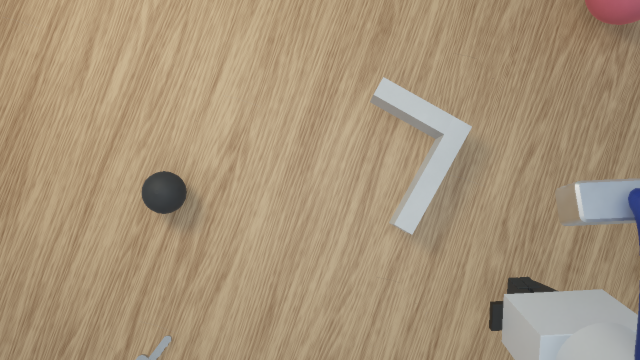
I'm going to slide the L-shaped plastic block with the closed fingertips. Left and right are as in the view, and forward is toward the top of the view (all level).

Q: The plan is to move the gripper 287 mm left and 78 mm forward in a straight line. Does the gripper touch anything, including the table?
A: No.
